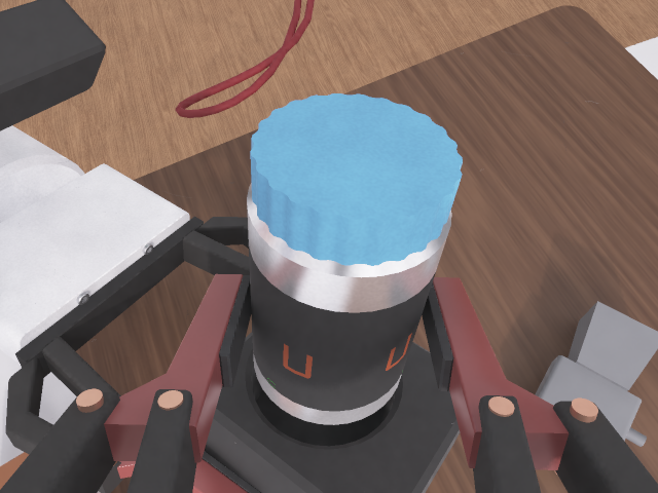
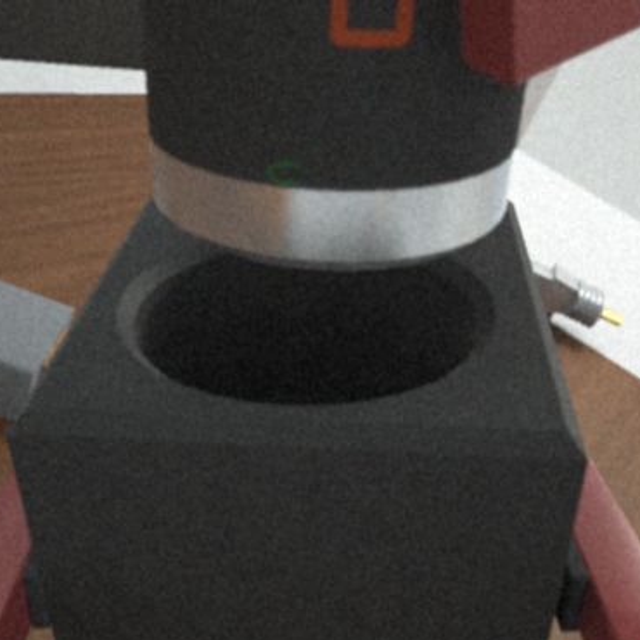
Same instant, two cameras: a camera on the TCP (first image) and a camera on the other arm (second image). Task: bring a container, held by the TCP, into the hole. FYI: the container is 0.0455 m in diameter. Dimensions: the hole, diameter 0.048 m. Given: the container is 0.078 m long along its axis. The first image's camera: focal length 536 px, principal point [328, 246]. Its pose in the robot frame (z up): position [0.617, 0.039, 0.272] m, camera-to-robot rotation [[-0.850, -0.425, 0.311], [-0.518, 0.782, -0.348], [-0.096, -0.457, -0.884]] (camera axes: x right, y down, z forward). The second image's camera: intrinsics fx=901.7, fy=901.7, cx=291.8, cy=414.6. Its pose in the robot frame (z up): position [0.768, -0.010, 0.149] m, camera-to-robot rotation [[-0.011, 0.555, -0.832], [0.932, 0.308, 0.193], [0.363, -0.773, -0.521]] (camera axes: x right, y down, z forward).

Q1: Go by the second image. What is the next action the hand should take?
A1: Tilt the container's rear end 2.2 degrees left, pivoting on its leading end. Shift the container 3 mm left and 2 mm toward the camera. Then push it straight in.
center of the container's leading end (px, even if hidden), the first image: [328, 357]
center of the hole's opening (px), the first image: [324, 373]
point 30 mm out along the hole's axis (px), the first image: [333, 315]
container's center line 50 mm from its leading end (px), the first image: [343, 244]
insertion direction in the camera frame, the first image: [-0.09, 0.72, 0.69]
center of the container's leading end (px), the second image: [327, 202]
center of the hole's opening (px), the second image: [305, 301]
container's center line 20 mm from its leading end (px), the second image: [336, 41]
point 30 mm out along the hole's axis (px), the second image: [304, 77]
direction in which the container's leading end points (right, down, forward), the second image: [-0.03, 0.83, 0.56]
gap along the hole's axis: 14 mm
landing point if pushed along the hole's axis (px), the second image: [326, 296]
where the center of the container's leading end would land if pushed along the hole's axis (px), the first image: [324, 382]
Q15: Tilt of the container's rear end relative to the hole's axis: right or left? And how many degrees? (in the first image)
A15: left, 0.6 degrees
